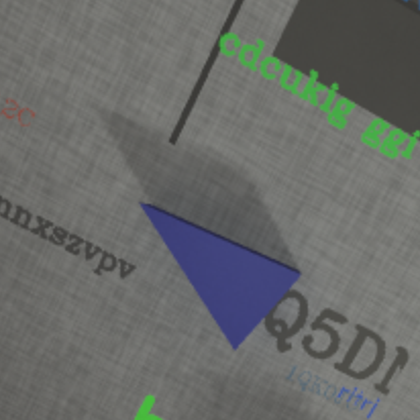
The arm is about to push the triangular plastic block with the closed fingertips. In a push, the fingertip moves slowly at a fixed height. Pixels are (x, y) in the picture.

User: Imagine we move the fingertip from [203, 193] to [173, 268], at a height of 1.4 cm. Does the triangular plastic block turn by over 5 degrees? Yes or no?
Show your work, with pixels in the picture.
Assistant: In the picture, it goes mostly down.
The center of mass is at [228, 274].
The push's line passes left of the center of mass.
Pushing down, left of the center of mass, turns it counterclockwise.
Answer: Yes
